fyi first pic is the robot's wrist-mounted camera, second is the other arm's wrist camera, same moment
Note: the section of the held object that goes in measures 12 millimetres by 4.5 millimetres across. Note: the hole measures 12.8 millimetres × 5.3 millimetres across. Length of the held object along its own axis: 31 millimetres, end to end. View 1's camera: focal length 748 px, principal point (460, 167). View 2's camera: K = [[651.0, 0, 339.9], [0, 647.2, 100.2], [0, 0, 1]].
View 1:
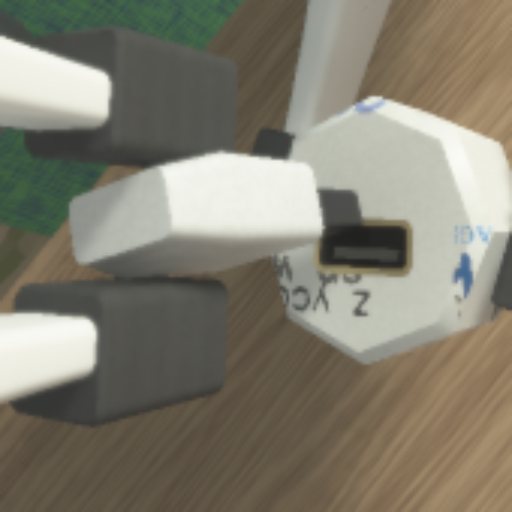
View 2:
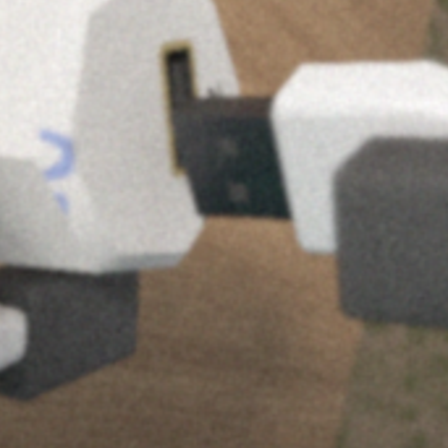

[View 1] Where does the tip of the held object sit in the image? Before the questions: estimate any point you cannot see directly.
(321, 220)
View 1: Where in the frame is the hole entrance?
(362, 246)
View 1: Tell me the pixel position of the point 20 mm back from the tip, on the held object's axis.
(206, 218)
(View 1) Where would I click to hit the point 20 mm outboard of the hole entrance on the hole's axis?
(256, 250)
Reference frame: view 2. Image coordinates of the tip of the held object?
(191, 156)
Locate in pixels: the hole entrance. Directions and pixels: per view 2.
(182, 107)
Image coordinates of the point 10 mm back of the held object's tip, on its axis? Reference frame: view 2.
(282, 159)
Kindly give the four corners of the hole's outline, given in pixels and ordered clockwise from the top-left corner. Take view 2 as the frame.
(162, 51), (189, 45), (201, 158), (175, 171)
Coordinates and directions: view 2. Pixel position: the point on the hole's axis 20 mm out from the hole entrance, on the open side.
(362, 108)
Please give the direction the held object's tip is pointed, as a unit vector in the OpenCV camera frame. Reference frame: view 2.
[-0.95, 0.00, 0.31]
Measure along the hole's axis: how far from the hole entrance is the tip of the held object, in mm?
2.5 mm
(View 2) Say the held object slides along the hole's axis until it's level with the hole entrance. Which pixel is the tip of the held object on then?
(170, 156)
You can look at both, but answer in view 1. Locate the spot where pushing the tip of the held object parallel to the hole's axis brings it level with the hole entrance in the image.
(333, 220)
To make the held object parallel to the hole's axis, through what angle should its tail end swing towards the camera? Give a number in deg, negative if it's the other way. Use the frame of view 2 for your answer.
0.2
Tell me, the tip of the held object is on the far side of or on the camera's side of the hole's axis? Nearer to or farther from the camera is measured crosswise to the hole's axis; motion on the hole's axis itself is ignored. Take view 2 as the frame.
Camera's side
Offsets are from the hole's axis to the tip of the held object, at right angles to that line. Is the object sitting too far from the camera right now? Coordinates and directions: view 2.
No
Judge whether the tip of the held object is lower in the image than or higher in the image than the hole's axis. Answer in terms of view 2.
Lower
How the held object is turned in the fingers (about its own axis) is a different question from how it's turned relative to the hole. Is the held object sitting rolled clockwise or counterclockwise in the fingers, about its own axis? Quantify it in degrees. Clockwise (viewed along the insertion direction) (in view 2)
15.3° counterclockwise
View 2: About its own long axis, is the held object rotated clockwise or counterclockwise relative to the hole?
Counterclockwise
